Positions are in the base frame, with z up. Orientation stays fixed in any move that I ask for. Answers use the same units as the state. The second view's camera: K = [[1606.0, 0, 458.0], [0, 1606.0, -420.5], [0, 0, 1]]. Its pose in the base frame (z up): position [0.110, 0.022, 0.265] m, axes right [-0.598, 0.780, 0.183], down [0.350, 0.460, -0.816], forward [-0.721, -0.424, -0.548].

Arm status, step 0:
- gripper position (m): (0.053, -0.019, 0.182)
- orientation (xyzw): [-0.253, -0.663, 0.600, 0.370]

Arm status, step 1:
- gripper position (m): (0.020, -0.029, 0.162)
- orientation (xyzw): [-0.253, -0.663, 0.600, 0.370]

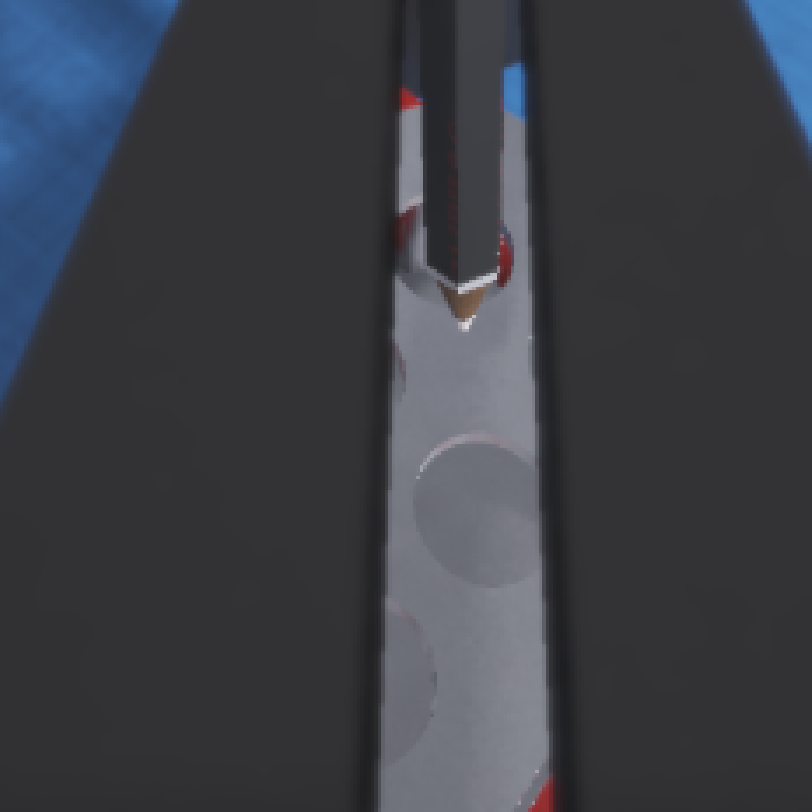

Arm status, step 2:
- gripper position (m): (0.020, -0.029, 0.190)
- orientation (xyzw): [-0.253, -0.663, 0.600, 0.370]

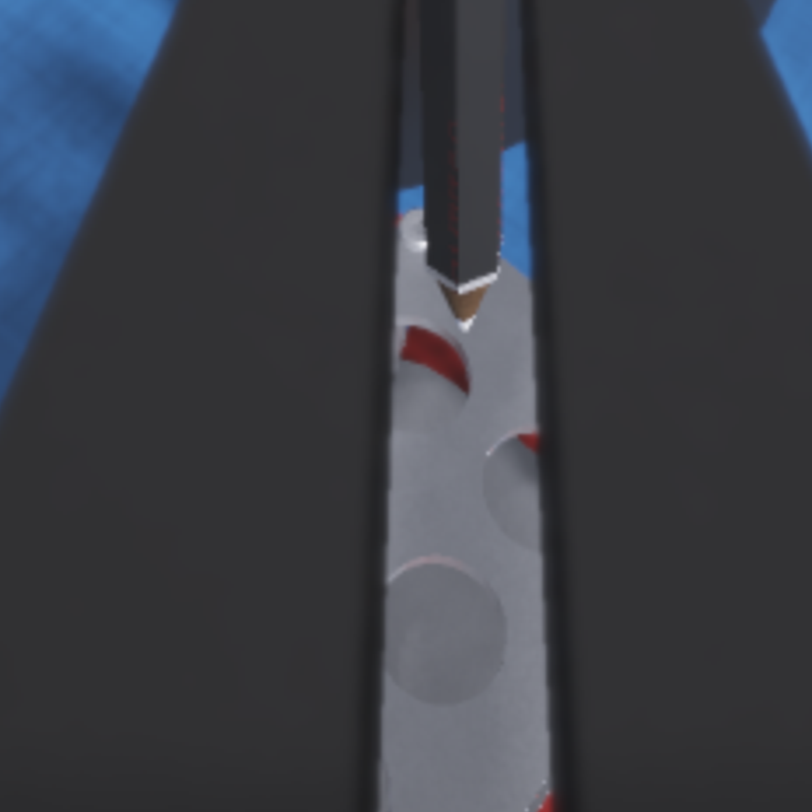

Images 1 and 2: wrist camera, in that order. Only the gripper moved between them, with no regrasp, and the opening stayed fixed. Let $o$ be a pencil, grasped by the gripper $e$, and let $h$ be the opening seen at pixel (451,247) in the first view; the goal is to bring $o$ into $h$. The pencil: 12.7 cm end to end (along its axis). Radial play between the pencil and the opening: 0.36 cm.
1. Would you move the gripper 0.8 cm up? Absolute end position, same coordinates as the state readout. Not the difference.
(0.020, -0.029, 0.198)
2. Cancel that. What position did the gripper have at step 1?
(0.020, -0.029, 0.162)
